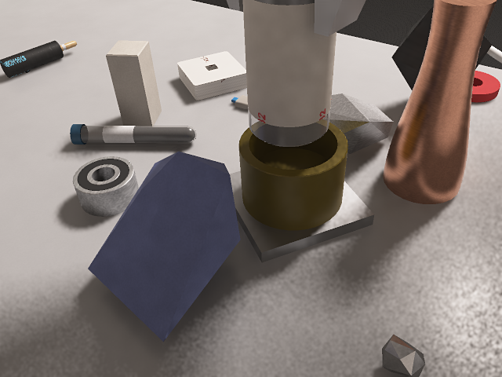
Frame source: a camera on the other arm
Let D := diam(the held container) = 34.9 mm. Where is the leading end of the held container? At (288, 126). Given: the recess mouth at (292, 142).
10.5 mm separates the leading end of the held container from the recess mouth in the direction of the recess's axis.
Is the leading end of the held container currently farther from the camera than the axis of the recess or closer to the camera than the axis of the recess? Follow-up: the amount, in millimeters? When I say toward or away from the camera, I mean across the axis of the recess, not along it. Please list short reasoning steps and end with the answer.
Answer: Leading end at (288, 126), recess at (292, 142)
Gap along the axis ≈ 10.5 mm
Pushed straight in, it lands at (288, 146)
Its miss has a component of 3.6 px closer to the camera
Scale that way ≈ 1.28 px/mm
Offset = 3.6 / 1.28 = 2.8 mm
So: Closer, 2.8 mm
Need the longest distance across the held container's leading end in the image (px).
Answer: 70 px
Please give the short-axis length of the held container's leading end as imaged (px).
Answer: 39 px
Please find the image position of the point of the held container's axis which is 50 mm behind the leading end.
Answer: (290, 13)
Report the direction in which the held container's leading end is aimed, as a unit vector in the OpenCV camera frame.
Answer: [0.04, 0.76, 0.65]
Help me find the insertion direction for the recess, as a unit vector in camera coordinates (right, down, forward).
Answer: [0.04, 0.76, 0.65]
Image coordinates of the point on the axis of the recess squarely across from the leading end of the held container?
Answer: (293, 123)
